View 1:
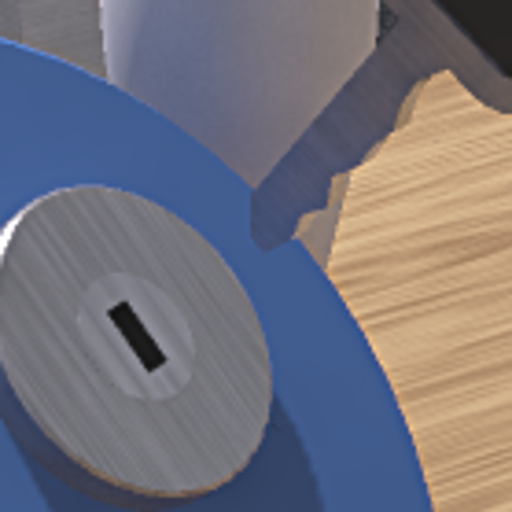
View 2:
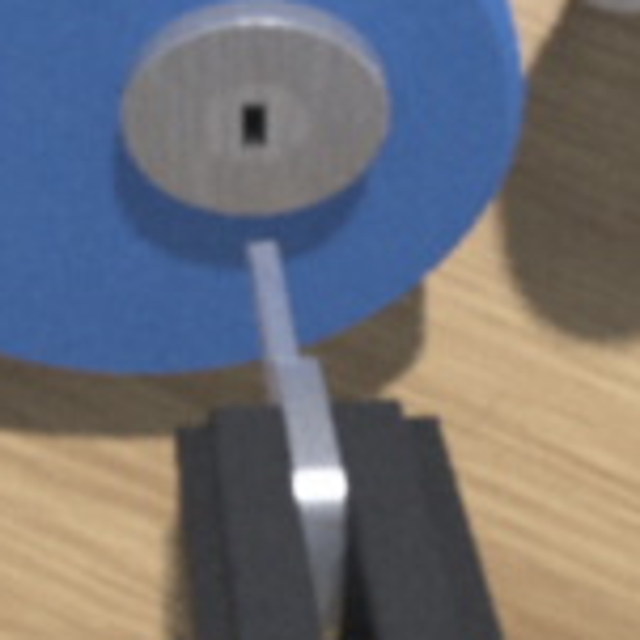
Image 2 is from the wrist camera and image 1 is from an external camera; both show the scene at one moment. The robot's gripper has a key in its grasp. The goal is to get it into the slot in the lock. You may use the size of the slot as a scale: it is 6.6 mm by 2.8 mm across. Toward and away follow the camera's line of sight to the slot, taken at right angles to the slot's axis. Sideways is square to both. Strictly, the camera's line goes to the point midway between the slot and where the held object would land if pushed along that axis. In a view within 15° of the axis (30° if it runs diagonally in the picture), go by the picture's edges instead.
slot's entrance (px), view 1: (136, 336)
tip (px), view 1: (265, 239)
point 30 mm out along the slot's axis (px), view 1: (348, 181)
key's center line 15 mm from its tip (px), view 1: (367, 123)
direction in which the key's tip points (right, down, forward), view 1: [-0.46, 0.55, 0.70]
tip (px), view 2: (259, 250)
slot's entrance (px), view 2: (253, 124)
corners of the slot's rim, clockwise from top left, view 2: (240, 103), (266, 102), (265, 145), (240, 146)
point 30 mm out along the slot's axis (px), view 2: (262, 332)
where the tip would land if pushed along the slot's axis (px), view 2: (253, 124)
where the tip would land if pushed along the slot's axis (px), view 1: (136, 335)

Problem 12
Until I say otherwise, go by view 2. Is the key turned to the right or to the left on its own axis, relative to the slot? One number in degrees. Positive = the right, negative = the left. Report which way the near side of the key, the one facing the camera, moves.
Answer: 1

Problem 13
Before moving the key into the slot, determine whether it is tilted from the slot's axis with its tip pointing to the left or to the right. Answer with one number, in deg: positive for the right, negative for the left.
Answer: -5

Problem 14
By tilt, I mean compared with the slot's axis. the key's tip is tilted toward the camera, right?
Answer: no

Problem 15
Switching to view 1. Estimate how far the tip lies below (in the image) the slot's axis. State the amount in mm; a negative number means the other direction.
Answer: -0.1
